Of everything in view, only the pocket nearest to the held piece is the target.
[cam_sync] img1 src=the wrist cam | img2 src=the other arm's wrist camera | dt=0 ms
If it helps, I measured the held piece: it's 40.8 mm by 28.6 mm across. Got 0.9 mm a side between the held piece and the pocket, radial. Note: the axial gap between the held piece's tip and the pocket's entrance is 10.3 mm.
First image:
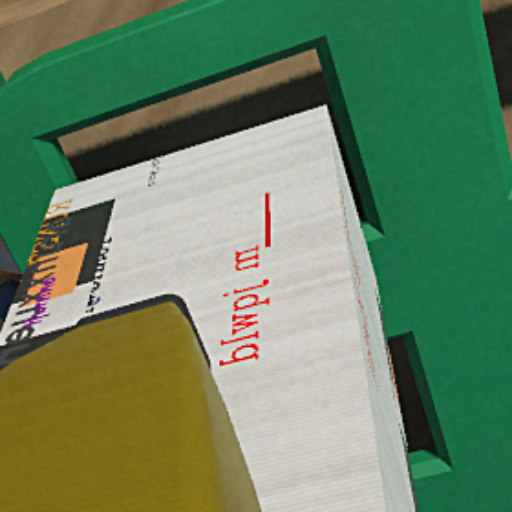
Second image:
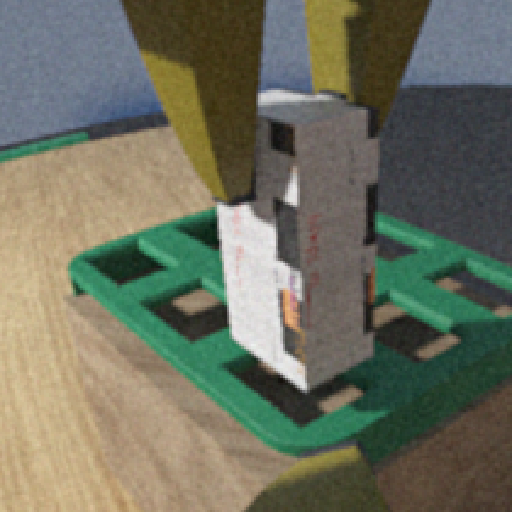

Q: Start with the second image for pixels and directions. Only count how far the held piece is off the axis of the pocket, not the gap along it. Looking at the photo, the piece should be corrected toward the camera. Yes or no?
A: Yes

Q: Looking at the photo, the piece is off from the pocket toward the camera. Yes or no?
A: No

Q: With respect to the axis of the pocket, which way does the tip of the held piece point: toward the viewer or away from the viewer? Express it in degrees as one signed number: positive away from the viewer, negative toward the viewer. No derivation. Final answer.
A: +1

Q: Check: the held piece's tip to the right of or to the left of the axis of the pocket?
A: right

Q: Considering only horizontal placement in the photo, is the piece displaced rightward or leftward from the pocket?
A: It's displaced rightward.

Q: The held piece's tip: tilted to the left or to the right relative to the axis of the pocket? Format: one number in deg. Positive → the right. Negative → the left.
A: +1

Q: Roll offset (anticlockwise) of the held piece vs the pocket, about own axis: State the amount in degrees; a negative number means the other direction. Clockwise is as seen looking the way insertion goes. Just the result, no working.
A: -1

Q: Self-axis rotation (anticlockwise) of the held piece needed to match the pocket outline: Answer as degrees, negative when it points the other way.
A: +1

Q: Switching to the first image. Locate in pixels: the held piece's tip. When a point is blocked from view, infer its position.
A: (219, 233)

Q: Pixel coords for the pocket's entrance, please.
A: (212, 188)

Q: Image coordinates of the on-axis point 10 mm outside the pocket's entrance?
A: (211, 219)

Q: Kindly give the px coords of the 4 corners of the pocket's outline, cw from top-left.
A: (48, 145), (316, 53), (369, 229), (125, 302)

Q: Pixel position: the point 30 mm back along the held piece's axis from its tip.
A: (211, 345)

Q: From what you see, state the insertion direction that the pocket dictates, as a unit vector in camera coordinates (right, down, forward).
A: [0.03, -0.61, 0.79]

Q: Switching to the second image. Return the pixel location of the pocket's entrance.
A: (296, 375)

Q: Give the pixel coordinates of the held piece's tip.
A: (300, 347)

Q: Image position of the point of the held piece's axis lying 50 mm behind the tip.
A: (294, 209)

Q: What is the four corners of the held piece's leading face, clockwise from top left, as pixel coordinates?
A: (234, 338), (296, 310), (371, 356), (306, 391)

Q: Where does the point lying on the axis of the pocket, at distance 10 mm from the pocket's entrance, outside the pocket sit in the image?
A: (296, 351)

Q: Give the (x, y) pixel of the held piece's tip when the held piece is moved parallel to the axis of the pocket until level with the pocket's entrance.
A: (301, 371)

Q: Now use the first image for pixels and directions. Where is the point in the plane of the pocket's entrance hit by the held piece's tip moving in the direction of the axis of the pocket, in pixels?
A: (220, 201)
